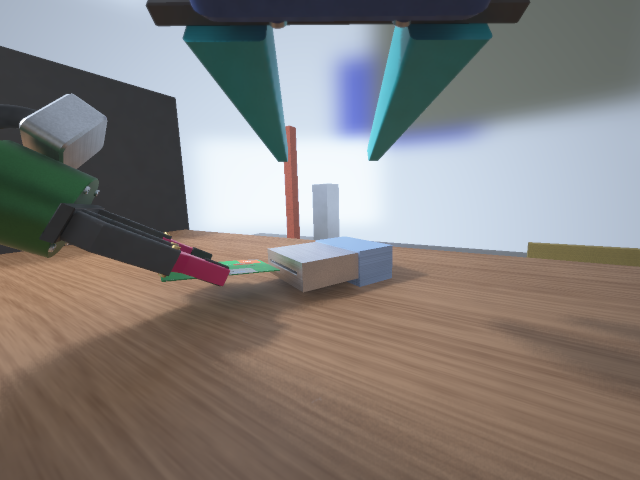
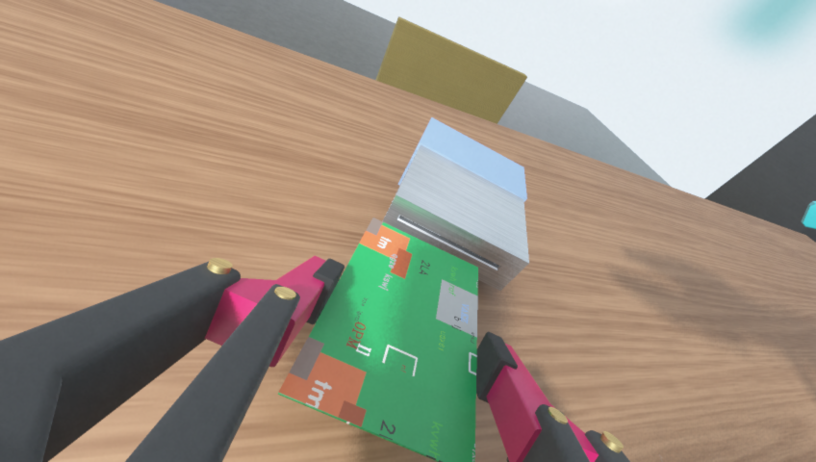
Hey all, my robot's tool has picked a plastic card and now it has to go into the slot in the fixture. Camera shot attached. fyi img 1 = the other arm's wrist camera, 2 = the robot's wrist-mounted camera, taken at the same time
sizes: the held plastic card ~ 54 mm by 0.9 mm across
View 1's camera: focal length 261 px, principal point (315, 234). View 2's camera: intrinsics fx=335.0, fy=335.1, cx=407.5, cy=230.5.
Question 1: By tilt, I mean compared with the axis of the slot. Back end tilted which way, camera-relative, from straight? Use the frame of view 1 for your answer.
Toward the camera.
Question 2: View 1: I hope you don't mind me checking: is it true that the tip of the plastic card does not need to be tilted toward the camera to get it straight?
No
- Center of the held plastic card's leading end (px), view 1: (267, 264)
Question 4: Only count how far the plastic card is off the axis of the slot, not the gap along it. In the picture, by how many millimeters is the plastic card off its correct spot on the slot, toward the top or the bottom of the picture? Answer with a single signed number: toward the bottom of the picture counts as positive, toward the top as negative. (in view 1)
-4.3 mm
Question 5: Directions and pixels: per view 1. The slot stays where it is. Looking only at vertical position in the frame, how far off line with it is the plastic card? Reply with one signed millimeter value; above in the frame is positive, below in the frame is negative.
+4.3 mm
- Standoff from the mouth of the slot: 9.4 mm
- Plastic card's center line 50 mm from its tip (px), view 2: (405, 325)
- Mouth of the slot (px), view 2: (449, 243)
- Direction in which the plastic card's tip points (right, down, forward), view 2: [0.18, -0.53, 0.83]
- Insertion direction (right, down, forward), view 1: [0.84, -0.11, 0.53]
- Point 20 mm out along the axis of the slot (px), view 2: (443, 271)
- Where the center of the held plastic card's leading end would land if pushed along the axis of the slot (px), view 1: (277, 262)
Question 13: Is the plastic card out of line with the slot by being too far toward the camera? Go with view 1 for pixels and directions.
No
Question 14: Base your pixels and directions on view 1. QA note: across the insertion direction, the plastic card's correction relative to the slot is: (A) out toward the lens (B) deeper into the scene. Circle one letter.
A
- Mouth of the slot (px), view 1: (282, 266)
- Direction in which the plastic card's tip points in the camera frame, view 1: [0.84, -0.01, 0.54]
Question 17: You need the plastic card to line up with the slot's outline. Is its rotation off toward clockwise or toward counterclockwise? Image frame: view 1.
It's off toward counterclockwise.
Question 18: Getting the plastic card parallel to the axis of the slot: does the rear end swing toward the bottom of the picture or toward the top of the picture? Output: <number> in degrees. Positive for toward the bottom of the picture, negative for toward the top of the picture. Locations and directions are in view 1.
5
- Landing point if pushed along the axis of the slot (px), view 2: (429, 231)
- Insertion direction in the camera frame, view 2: [0.22, -0.59, 0.77]
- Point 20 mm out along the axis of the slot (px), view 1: (261, 270)
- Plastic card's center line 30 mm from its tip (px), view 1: (235, 266)
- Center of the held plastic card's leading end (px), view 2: (426, 243)
